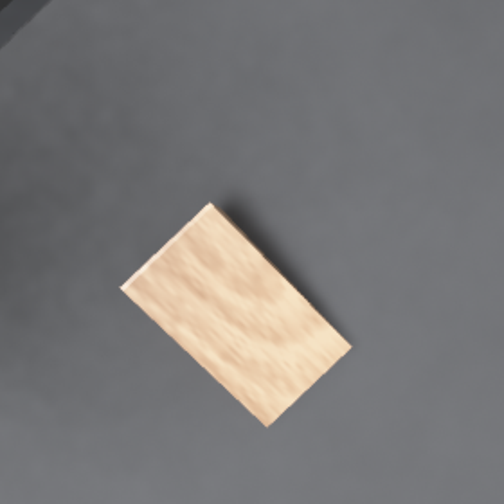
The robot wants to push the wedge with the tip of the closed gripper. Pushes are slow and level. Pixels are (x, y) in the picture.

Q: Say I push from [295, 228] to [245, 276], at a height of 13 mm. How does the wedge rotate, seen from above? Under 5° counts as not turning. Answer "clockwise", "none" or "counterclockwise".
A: none
